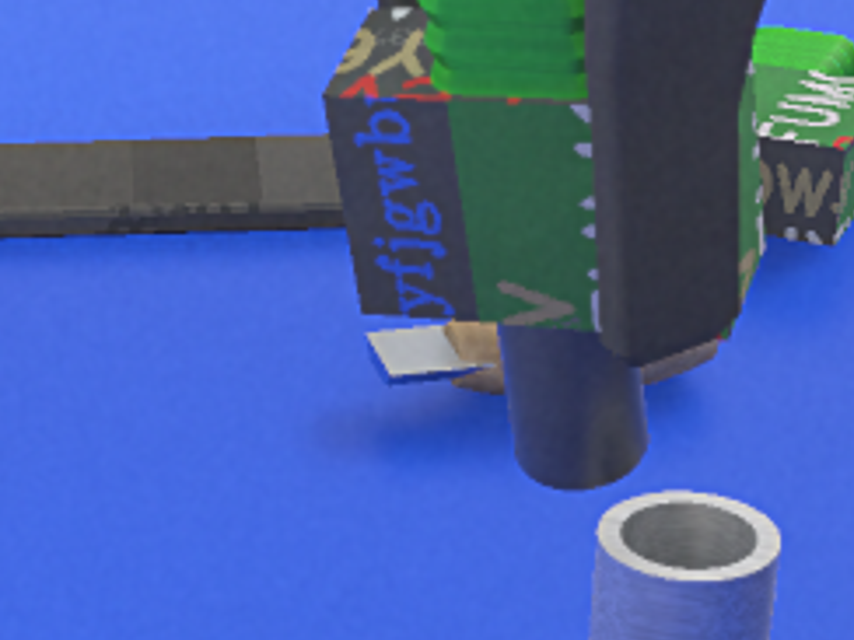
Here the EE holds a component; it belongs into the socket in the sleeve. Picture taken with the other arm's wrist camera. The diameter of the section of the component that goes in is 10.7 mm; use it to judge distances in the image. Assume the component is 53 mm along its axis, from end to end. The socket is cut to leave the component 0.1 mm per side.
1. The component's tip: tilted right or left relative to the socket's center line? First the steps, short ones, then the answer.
Tip at (581,449)
30 mm back along its center line: (543,143)
If it were straight, that would be at (608,100)
The difference has a component of 58.6 px left
At about 13.51 px/mm, that's 58.6 / 13.51 = 4.3 mm
Its top leans asin(4.3 / 30) = 8° that way, so its tip points right
=> right
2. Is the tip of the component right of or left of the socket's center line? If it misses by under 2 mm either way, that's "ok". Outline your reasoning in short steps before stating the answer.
Tip at (581,449), socket at (688,535)
Gap along the axis ≈ 5.5 mm
Pushed straight in, it lands at (577,508)
Its miss has a component of 113.0 px left
Scale that way ≈ 12.54 px/mm
Offset = 113.0 / 12.54 = 9.0 mm
=> left
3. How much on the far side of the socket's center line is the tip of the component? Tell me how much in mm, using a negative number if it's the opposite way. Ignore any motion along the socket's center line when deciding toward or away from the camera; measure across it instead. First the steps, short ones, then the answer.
Tip at (581,449), socket at (688,535)
Gap along the axis ≈ 5.5 mm
Pushed straight in, it lands at (577,508)
Its miss has a component of 18.8 px away from the camera
Scale that way ≈ 6.04 px/mm
Offset = 18.8 / 6.04 = 3.1 mm
=> 3.1
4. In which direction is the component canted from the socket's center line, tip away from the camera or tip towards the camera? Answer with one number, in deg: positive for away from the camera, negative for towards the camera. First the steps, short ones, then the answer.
If it were straight, the component would be seen about 62° from end-on
It's seen about 50° from end-on
Its top leans 62 - 50 = 12° towards the camera, so its tip points away from the camera
=> 12
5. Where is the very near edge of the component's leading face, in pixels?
(579,490)
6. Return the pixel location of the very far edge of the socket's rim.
(690,502)
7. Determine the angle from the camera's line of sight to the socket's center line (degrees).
60°
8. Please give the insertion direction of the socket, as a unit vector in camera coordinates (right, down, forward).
[0.04, 0.84, 0.55]
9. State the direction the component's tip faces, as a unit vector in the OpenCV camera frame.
[0.23, 0.71, 0.67]
